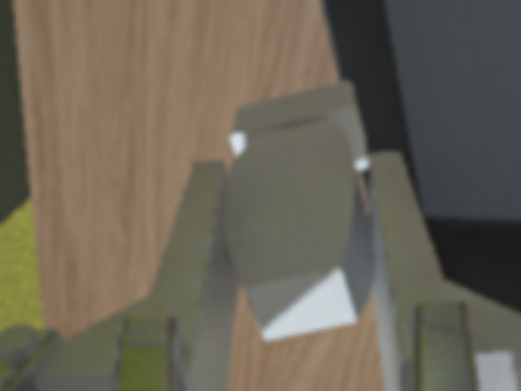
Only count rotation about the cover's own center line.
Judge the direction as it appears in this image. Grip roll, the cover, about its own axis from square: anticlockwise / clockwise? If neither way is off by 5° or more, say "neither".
Anticlockwise
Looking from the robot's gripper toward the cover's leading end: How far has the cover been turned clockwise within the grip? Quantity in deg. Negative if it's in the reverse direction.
-12
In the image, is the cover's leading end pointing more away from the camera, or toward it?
Away
